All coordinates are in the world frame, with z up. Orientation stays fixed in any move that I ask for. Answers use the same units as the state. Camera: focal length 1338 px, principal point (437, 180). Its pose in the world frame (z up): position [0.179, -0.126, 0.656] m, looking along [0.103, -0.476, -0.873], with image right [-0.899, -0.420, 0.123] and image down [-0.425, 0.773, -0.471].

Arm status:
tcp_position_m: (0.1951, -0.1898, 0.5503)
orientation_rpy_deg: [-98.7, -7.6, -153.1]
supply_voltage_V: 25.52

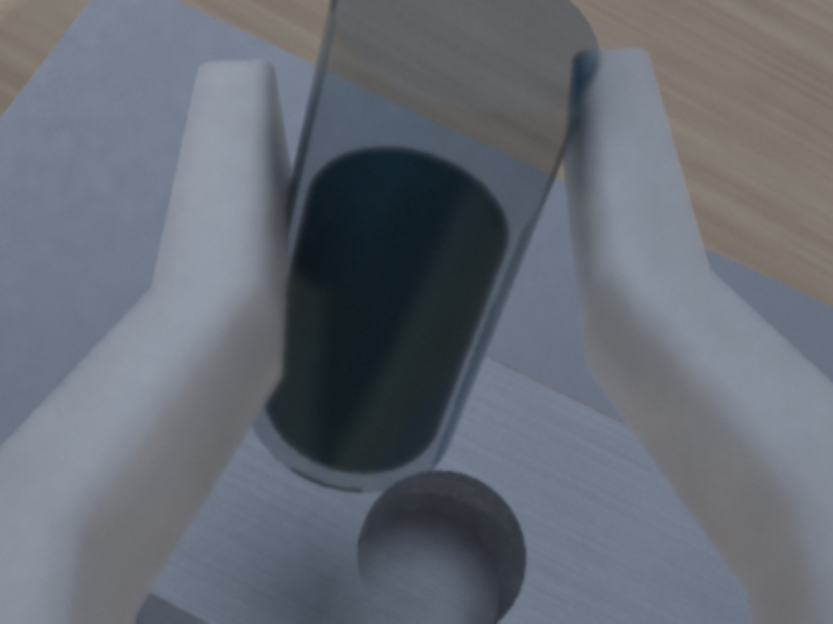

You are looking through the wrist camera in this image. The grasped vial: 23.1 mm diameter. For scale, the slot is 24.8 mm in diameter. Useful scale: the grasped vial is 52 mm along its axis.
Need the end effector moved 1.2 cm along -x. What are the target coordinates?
(0.1831, -0.1898, 0.5503)

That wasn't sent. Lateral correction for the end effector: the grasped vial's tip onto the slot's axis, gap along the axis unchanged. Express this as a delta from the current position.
(-0.0167, -0.0047, 0.0000)
